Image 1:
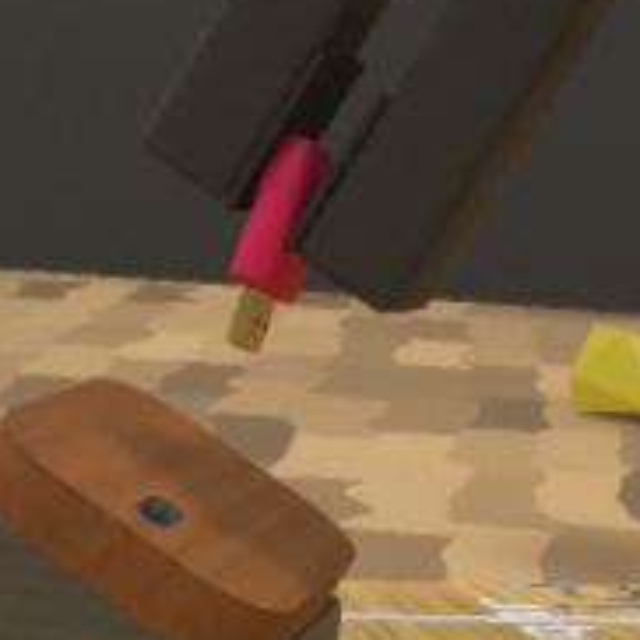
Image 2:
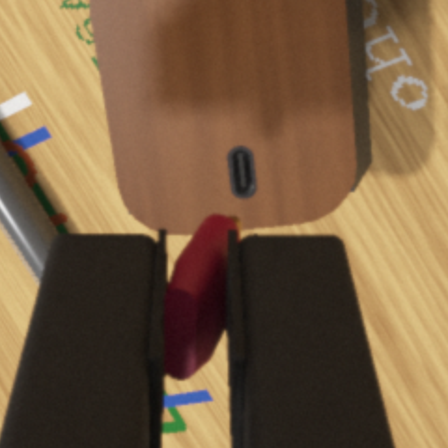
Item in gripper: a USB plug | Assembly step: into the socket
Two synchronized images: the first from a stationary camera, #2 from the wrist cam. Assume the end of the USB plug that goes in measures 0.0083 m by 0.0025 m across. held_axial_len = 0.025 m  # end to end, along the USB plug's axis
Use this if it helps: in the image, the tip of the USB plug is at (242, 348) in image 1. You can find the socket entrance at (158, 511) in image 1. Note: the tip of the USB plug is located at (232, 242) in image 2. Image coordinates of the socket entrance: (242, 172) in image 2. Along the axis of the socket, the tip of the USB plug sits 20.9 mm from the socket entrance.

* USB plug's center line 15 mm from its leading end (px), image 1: (284, 226)
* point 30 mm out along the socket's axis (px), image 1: (293, 294)
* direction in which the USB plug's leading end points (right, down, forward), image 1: [-0.33, 0.93, -0.16]
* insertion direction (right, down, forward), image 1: [-0.51, 0.85, 0.14]
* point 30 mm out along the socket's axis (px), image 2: (252, 298)
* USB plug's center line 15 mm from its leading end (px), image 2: (202, 293)
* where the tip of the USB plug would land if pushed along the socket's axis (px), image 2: (228, 162)
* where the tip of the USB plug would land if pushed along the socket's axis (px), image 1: (149, 498)

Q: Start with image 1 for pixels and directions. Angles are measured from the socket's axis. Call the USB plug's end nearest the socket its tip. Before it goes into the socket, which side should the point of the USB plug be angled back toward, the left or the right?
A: It should be angled back toward the left.

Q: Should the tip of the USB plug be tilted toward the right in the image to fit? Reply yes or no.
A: no

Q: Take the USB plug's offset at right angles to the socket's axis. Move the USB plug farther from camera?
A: No

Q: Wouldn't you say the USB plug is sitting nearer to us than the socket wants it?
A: No

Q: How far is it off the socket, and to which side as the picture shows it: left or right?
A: 1.7 mm to the left

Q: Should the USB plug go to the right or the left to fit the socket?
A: It should go to the right.

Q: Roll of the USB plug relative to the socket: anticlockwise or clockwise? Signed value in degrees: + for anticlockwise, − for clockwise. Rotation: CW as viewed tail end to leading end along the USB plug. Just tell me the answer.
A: -7

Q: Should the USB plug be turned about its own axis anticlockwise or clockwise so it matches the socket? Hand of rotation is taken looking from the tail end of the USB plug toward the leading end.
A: anticlockwise

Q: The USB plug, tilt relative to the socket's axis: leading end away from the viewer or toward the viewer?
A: toward

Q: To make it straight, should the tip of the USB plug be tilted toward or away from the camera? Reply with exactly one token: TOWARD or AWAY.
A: AWAY

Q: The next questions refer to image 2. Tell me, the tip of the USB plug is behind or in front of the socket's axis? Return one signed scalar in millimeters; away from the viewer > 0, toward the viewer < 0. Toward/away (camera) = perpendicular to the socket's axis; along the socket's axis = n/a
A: -2.2

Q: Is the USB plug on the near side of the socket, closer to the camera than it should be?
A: Yes

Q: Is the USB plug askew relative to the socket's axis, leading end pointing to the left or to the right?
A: right

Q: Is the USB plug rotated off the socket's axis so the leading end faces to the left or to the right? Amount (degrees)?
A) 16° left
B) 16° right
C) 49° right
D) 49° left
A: B
